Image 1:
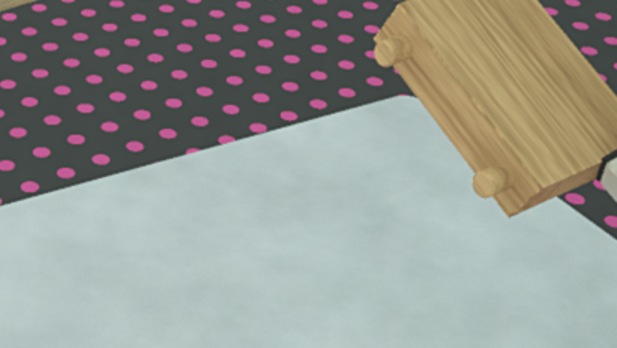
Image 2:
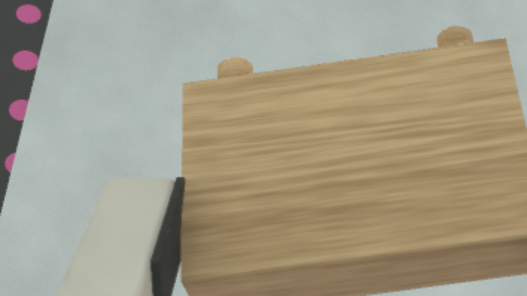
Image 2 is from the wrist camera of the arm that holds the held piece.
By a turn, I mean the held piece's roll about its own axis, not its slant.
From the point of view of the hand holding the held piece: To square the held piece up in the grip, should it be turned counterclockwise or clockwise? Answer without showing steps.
Clockwise
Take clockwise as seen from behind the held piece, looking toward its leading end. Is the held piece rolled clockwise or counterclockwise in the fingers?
Counterclockwise
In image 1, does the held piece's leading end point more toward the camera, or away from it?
Toward
